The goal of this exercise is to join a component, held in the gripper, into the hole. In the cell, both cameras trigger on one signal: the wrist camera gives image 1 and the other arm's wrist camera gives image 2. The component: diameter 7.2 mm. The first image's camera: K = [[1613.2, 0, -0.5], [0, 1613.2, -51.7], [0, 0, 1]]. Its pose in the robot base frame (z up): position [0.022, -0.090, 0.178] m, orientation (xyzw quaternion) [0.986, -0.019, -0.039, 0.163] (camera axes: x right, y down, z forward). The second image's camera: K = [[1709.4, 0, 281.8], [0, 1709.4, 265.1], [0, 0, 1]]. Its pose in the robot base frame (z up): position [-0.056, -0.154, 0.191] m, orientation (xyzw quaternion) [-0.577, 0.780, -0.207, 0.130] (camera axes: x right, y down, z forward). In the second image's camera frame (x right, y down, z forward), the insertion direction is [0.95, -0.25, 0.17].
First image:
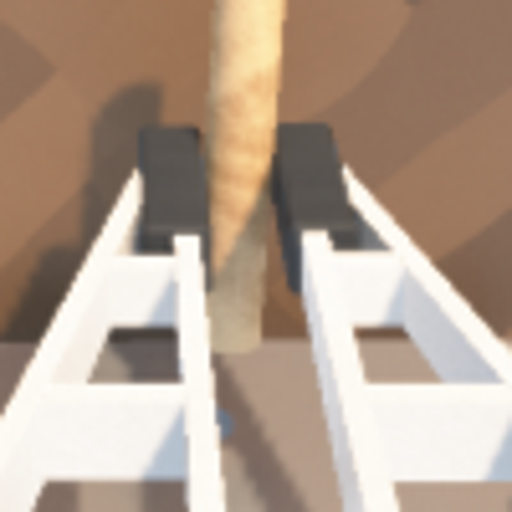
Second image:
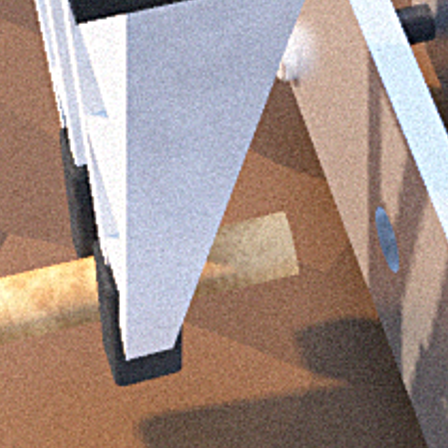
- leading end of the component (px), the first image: [226, 338]
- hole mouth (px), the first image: [199, 423]
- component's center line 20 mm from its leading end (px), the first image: [238, 167]
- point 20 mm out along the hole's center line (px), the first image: [197, 265]
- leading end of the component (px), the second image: [291, 242]
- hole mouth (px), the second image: [387, 239]
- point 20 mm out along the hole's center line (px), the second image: [216, 283]
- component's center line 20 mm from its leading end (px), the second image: [117, 283]
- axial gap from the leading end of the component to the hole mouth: 10.3 mm
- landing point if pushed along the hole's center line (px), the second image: [377, 220]
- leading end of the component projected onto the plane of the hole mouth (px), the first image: [227, 418]

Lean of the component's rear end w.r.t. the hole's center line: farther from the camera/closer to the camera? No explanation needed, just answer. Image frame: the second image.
farther

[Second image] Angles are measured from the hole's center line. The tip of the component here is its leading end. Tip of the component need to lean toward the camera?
No

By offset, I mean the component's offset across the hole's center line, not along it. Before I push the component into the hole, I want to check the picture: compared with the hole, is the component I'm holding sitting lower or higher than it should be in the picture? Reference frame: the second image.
higher

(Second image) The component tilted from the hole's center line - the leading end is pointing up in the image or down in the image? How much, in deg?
1° down

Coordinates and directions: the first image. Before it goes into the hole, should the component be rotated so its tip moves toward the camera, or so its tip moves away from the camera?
It should be rotated so its tip moves away from the camera.

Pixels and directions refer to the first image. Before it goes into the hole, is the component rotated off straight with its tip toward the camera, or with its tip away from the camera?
It's rotated with its tip toward the camera.

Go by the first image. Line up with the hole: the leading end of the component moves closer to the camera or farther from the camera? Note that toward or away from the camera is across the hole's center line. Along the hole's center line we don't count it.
closer
